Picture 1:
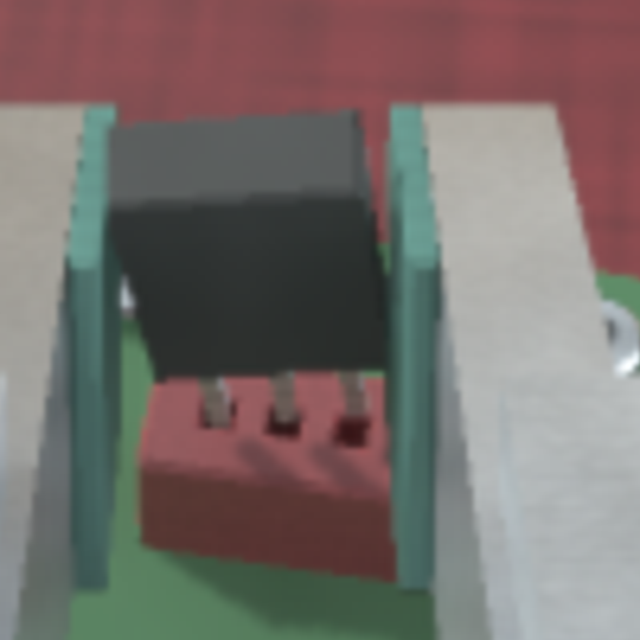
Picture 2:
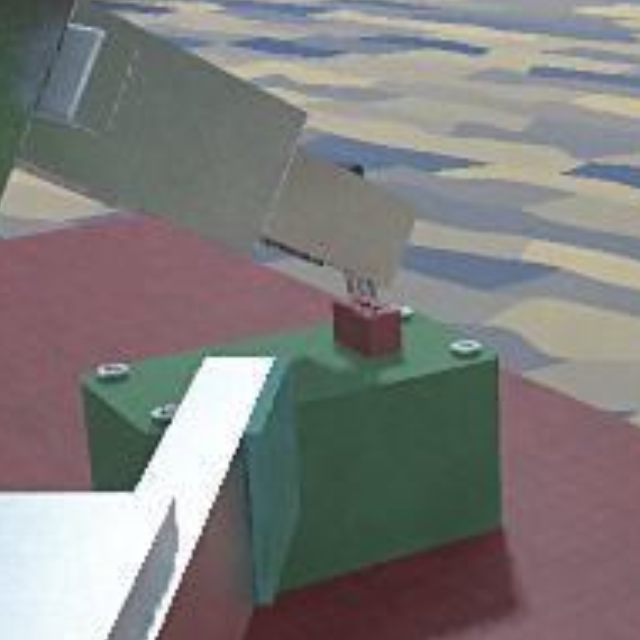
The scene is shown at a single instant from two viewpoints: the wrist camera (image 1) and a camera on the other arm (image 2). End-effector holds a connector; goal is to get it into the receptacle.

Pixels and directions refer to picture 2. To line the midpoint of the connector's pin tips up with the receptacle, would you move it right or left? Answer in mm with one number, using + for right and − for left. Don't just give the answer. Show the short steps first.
Tip at (363,295), receptacle at (365,304)
Gap along the axis ≈ 1.9 mm
Pushed straight in, it lands at (363,305)
Its miss has a component of 2.1 px left
Scale that way ≈ 5.31 px/mm
Offset = 2.1 / 5.31 = 0.4 mm
=> 0.4

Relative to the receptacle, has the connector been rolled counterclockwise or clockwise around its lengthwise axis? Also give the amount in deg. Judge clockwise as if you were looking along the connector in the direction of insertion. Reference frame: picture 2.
Counterclockwise, 9 deg
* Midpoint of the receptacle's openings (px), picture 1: (285,421)
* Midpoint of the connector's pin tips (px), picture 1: (288,411)
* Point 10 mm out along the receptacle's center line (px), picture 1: (286,309)
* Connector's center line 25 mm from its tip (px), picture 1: (233,162)
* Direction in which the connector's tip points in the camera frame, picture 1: [0.09, 0.50, 0.86]
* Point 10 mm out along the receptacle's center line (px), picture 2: (363,253)
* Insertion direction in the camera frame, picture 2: [0.01, 0.93, 0.36]
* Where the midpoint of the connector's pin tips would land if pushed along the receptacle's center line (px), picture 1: (288,432)
